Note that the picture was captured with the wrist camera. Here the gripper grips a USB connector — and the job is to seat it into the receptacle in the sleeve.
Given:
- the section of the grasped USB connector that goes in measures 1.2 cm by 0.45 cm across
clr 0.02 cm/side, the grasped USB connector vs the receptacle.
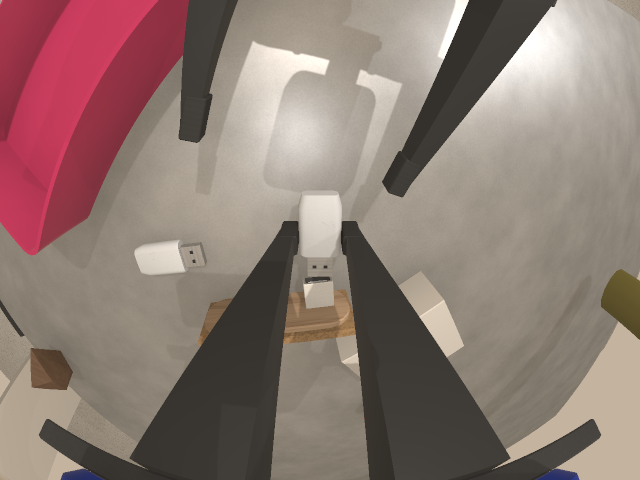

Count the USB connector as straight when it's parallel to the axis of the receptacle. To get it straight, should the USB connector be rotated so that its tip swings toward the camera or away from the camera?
Toward the camera
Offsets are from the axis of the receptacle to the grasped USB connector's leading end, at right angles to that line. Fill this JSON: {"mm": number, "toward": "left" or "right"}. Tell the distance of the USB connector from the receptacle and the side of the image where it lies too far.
{"mm": 1, "toward": "right"}
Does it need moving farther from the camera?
Yes.
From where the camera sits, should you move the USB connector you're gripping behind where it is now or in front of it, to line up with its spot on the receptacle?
Behind
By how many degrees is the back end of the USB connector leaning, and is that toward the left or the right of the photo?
3°, toward the right.
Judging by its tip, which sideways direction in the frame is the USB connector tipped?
Left
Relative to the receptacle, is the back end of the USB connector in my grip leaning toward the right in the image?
Yes
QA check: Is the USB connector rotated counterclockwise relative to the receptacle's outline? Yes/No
No
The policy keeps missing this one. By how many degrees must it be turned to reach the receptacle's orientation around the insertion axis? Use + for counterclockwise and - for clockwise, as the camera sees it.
7°
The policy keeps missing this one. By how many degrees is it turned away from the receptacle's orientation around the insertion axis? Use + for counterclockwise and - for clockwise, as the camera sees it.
-7°
